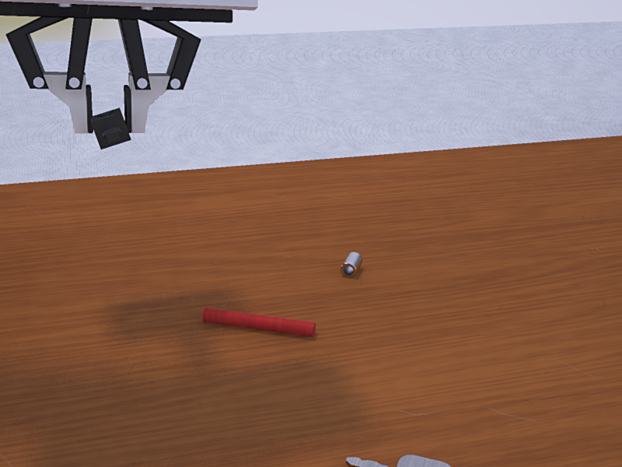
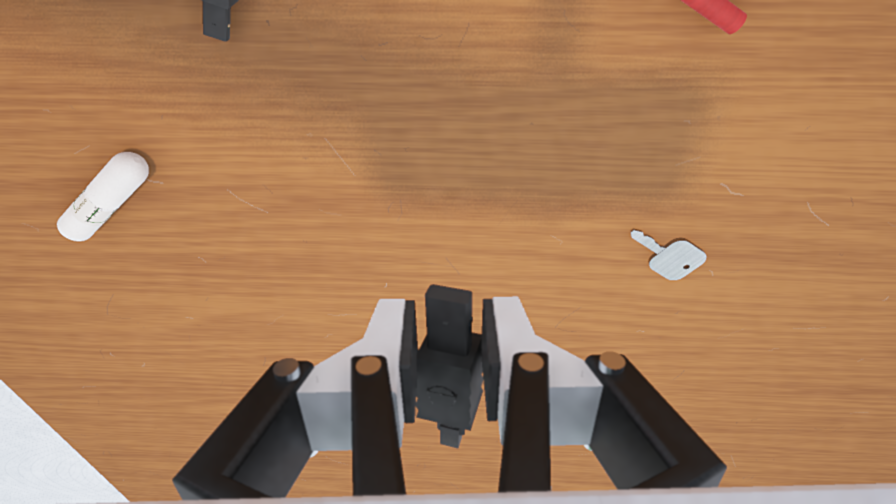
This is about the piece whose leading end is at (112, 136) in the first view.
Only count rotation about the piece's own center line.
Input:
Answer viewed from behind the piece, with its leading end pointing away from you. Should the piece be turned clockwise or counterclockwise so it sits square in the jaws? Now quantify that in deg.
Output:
Counterclockwise, 17.6°

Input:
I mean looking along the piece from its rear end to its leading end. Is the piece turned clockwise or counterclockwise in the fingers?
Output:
Clockwise
